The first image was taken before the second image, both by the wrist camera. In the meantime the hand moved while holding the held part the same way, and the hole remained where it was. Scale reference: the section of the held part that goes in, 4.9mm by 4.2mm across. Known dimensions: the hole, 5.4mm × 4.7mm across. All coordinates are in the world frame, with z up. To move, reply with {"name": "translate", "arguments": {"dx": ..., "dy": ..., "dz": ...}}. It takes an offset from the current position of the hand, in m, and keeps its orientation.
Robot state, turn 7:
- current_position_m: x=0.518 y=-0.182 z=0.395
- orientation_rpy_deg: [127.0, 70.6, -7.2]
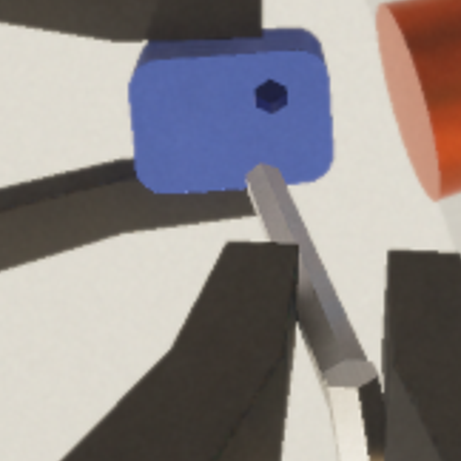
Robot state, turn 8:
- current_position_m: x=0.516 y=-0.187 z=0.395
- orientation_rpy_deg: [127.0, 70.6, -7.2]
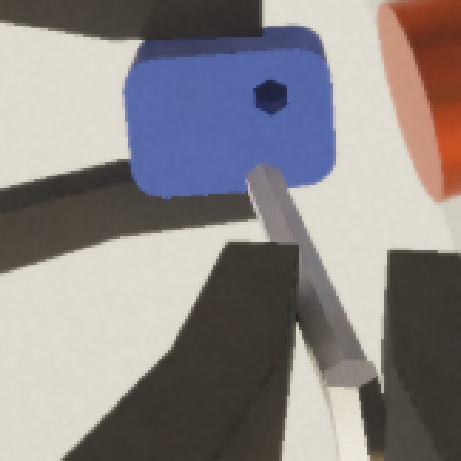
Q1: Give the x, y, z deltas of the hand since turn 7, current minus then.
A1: x=-0.002 y=-0.005 z=0.000

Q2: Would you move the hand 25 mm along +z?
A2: {"name": "translate", "arguments": {"dx": 0.000, "dy": 0.000, "dz": 0.025}}
